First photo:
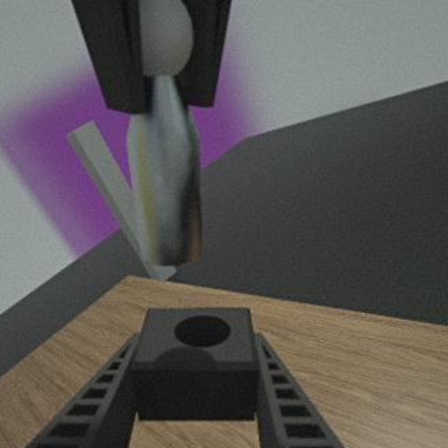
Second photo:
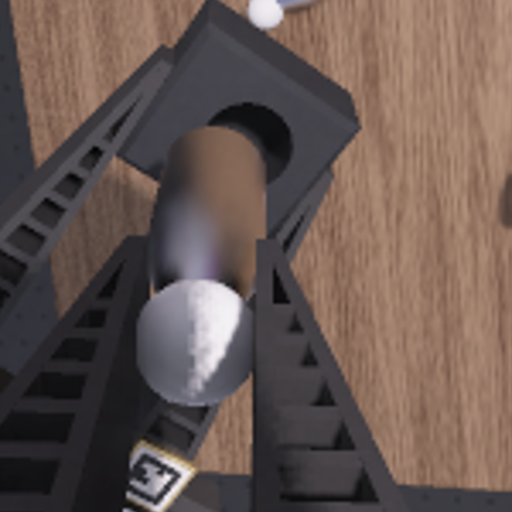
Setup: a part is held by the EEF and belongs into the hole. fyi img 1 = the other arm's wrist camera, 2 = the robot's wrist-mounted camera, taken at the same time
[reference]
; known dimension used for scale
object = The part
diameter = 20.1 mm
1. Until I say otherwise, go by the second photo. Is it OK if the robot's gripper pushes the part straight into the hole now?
Not yet. Move the part 6.9 mm to the right and 6.5 mm away from the viewer. Then guide it straight in.
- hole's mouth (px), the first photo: (202, 330)
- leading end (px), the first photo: (172, 253)
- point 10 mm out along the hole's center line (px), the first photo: (201, 306)
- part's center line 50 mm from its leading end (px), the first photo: (157, 68)
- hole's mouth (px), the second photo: (246, 146)
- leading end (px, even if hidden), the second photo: (213, 173)
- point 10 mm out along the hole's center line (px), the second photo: (247, 164)
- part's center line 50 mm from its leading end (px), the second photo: (198, 317)
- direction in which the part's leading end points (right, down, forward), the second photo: [0.02, -0.49, 0.87]
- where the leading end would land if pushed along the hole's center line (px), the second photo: (216, 119)
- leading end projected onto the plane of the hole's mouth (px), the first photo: (177, 328)
